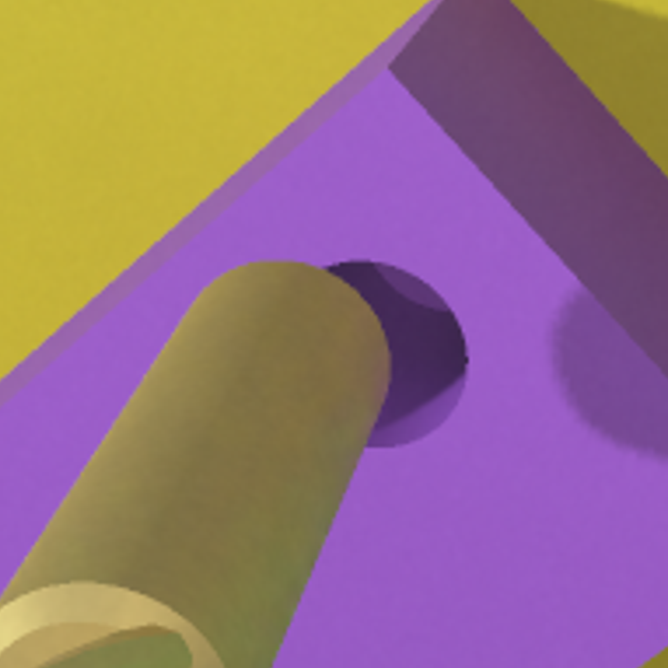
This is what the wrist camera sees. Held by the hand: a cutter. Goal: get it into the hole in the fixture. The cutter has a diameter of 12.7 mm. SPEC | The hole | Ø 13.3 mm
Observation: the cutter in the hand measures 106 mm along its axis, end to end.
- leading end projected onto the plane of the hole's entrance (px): (352,262)
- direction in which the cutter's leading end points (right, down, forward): [0.06, -0.39, 0.92]

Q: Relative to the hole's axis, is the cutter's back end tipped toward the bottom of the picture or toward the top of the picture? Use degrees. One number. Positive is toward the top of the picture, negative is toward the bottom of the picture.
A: 1.1

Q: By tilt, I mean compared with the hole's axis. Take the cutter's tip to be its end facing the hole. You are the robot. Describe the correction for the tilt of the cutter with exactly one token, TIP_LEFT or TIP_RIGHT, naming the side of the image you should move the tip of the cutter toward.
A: TIP_RIGHT

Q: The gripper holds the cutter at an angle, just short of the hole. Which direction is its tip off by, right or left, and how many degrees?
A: Left, 4.0 degrees
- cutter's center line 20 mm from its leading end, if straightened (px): (194,488)
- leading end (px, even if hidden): (288,354)

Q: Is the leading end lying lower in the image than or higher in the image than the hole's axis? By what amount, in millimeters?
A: 6.5 mm higher
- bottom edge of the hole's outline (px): (373,448)
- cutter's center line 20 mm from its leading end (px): (219,482)
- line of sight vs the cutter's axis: 22.9°
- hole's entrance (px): (369,355)
